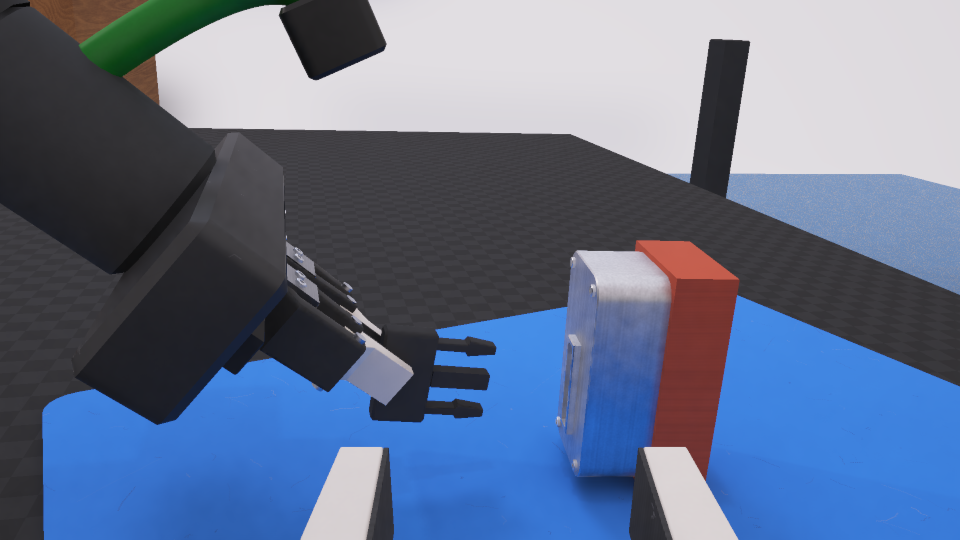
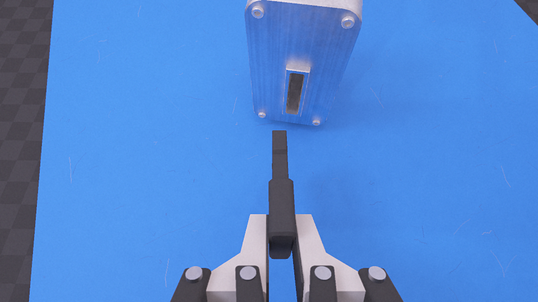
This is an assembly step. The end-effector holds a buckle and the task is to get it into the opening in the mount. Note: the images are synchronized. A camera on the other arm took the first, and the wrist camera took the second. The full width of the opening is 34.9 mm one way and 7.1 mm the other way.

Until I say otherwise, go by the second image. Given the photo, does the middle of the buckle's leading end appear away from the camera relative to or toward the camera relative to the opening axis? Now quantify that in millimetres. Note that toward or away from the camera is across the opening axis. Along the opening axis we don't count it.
0 mm
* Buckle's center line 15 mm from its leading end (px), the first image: x=451, y=377
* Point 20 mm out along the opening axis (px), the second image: x=289, y=129
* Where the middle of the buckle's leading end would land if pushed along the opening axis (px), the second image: x=287, y=94
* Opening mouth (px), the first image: x=566, y=384
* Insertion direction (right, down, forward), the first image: [0.99, 0.02, 0.10]
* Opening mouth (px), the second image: x=294, y=96
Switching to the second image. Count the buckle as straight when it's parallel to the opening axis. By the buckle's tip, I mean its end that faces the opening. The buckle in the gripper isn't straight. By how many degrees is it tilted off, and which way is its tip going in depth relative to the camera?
8.8°, tip away from the camera
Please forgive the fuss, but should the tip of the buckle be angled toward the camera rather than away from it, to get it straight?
Yes
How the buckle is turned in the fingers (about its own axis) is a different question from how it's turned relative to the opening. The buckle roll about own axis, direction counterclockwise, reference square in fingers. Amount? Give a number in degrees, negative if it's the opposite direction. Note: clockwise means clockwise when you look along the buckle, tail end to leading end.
0.5
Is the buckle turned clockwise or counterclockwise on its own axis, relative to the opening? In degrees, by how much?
Counterclockwise, 1.1°
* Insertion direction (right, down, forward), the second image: [0.16, -0.90, 0.41]
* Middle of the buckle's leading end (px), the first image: x=487, y=379
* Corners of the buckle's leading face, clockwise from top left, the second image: x=272, y=130, x=286, y=130, x=283, y=166, x=271, y=166
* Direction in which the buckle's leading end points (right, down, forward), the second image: [0.00, -0.84, 0.55]
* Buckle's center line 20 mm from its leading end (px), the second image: x=279, y=189
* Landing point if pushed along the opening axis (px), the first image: x=564, y=379
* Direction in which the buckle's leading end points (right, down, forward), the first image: [0.95, 0.11, 0.30]
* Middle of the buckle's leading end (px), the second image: x=278, y=149
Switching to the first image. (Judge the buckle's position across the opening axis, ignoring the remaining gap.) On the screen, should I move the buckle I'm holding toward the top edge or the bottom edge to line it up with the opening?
bottom
